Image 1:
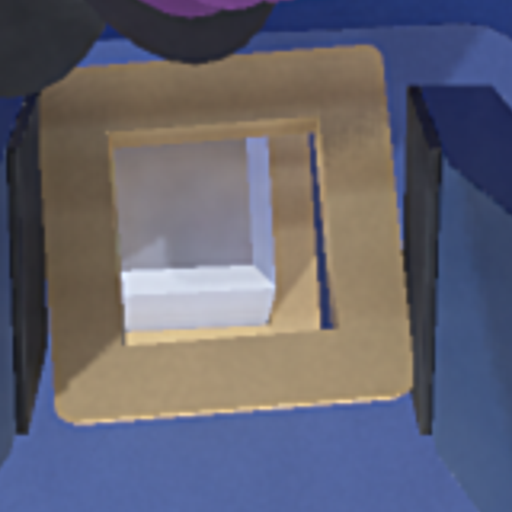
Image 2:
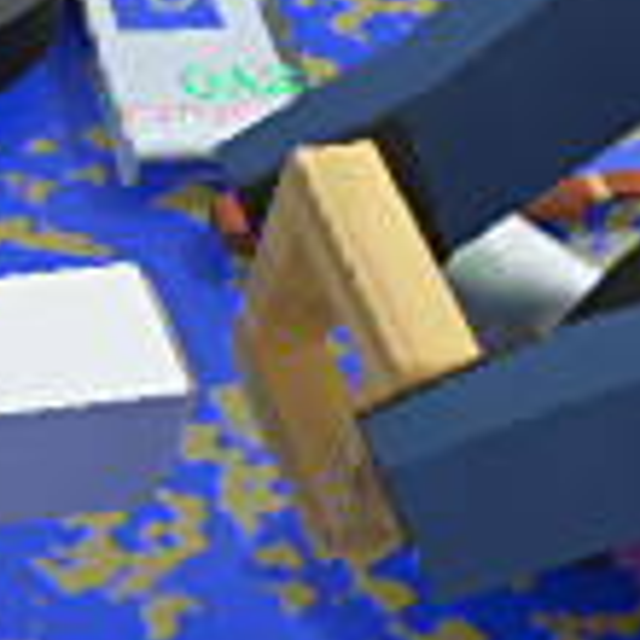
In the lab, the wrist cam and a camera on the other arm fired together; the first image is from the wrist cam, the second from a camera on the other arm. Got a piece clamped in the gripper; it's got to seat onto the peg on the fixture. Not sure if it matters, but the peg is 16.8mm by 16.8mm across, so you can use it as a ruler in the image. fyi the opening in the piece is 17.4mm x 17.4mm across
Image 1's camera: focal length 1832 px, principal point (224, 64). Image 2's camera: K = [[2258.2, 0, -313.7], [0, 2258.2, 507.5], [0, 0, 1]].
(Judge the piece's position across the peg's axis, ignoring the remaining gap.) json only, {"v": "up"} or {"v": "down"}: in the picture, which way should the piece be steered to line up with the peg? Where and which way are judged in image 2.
{"v": "down"}
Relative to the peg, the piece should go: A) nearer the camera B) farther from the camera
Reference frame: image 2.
B
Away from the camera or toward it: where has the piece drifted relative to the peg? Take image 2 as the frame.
Toward it
